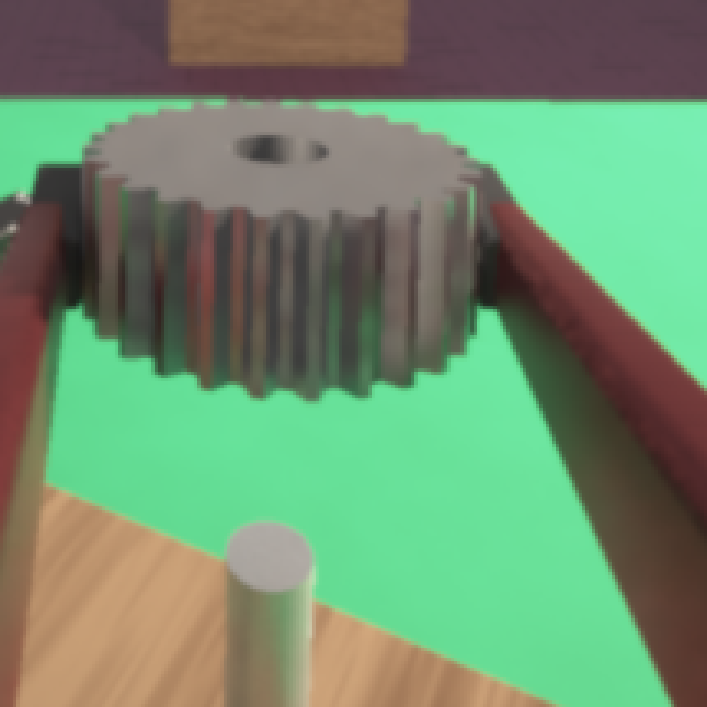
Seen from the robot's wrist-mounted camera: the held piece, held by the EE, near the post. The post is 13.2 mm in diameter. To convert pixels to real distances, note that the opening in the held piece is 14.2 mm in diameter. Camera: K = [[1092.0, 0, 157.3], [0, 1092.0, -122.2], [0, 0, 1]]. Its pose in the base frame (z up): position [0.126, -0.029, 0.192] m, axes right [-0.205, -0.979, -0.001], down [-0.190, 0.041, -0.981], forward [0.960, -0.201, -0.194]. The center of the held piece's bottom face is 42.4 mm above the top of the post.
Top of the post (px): [269, 555]
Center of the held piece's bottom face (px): [275, 300]
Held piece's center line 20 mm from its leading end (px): [278, 162]
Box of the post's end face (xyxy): [225, 521, 313, 591]
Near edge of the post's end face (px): [268, 591]
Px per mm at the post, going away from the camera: 5.3
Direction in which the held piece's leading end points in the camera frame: [-0.02, 1.00, 0.05]
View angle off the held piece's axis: 66°
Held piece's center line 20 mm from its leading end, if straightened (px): [277, 170]
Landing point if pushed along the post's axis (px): [269, 555]
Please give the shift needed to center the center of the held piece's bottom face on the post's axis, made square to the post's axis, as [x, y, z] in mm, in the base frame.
[0.0, 0.0, 0.0]
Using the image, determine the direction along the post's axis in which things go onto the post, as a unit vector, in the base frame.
[0.00, 0.00, -1.00]
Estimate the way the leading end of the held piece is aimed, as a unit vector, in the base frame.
[-0.14, 0.05, -0.99]
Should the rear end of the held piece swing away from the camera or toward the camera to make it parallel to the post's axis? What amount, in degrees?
Toward, 9°
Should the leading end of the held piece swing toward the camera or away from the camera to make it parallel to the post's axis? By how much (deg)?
Away, 9°
